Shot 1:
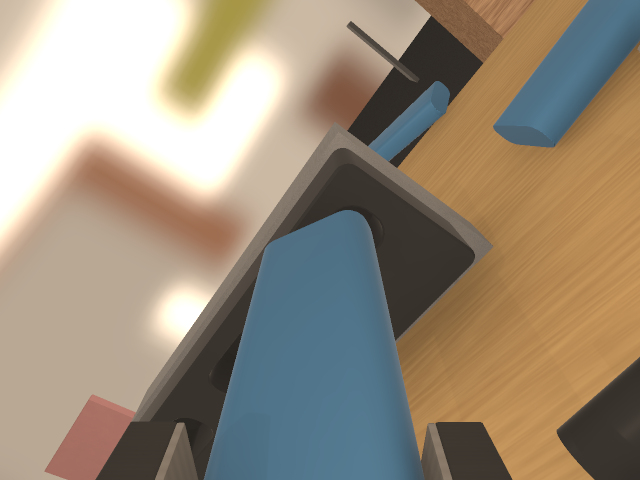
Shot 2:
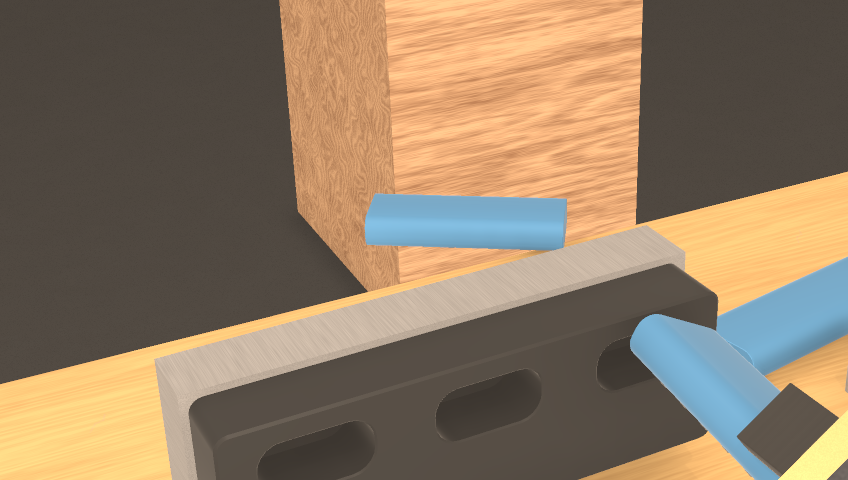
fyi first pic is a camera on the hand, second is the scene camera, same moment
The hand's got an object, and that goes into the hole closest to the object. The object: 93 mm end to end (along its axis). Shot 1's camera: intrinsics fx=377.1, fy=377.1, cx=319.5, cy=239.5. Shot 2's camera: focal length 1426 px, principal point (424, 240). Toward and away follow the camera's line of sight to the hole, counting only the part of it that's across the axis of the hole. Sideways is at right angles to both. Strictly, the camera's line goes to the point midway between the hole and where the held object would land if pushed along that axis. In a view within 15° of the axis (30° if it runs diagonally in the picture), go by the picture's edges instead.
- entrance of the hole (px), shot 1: (335, 256)
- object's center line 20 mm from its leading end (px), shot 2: (707, 373)
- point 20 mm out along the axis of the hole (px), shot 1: (338, 288)
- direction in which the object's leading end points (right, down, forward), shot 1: [0.01, -0.51, 0.86]
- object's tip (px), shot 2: (674, 341)

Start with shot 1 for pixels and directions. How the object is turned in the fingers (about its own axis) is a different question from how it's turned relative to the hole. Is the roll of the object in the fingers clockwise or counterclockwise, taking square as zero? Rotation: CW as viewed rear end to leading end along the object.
counterclockwise
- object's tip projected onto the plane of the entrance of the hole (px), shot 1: (316, 232)

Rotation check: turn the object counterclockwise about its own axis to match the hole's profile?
yes

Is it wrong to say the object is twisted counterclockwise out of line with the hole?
Yes
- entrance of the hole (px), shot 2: (646, 357)

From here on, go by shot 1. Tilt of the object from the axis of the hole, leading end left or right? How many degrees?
2 deg right

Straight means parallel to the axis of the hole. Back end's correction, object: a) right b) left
a
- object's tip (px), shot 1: (317, 246)
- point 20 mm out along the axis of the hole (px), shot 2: (682, 386)
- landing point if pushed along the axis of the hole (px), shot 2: (656, 327)

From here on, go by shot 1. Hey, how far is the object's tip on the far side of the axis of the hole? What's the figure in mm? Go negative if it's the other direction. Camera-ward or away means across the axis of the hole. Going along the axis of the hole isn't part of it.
-9

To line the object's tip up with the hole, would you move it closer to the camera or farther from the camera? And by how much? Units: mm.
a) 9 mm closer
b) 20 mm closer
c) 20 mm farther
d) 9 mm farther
d

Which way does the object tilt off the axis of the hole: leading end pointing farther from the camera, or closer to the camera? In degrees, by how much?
5 deg closer

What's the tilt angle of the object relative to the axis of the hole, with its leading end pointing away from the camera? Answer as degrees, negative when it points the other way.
-5
